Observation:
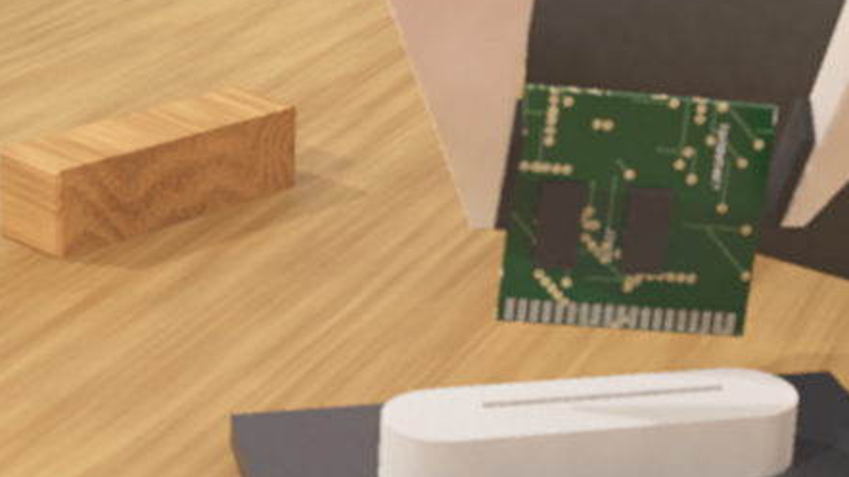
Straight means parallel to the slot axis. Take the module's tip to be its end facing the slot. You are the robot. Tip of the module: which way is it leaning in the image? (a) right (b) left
b
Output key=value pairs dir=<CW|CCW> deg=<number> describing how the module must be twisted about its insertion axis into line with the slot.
dir=CCW deg=10
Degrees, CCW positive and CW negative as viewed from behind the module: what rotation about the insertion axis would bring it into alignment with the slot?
10°
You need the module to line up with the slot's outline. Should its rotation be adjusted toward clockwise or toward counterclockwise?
It should be adjusted toward counterclockwise.
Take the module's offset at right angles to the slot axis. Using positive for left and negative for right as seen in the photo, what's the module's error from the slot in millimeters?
-1.5 mm
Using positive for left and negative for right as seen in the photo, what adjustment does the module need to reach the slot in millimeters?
+1.5 mm
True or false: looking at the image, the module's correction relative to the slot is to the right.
False
